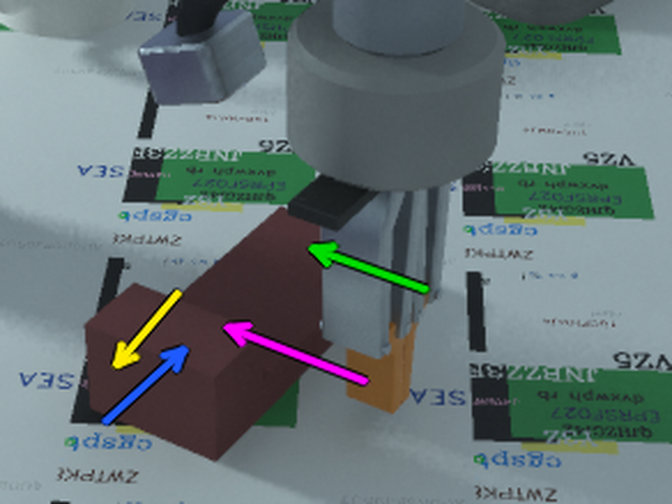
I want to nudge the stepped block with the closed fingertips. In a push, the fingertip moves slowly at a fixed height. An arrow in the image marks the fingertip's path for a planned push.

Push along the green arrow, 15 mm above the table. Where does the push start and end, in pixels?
From [425, 289] to [313, 248]

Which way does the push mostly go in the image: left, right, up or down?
left

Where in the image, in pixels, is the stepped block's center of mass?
[233, 331]

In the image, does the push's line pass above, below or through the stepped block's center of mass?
Above it

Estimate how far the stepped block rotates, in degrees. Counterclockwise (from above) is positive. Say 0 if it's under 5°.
25
